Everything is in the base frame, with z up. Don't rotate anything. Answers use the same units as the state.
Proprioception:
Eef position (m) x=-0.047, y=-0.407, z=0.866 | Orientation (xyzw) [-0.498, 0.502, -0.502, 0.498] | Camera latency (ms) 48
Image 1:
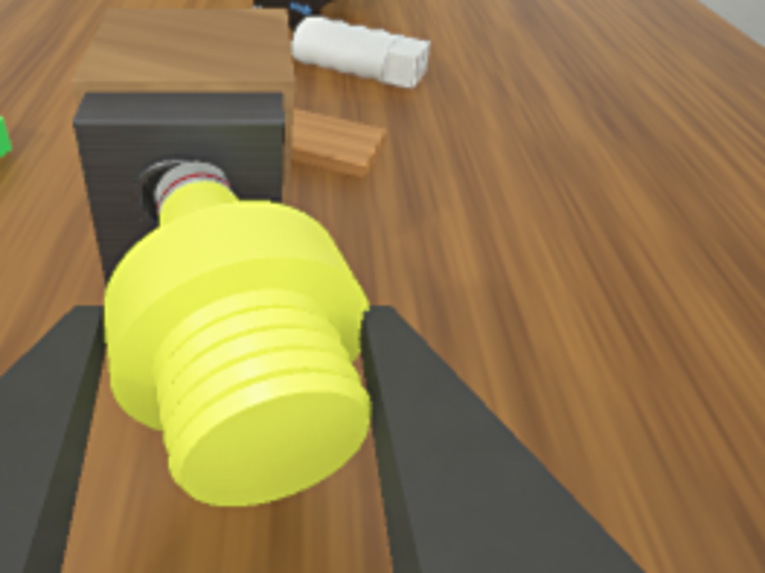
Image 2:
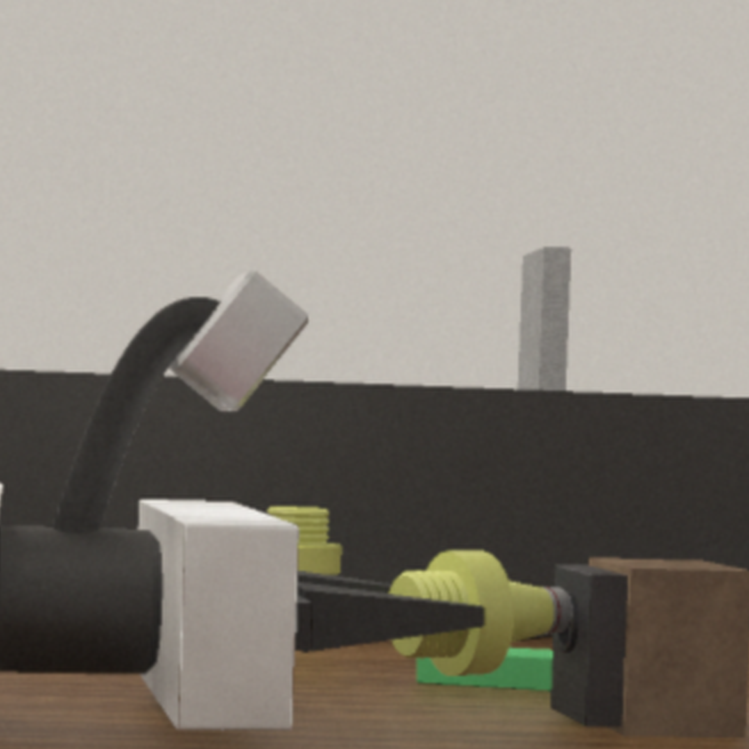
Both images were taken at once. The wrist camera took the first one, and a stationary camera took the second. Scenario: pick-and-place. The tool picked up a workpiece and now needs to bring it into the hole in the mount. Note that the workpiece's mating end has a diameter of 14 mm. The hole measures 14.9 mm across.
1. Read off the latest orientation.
[-0.498, 0.502, -0.502, 0.498]
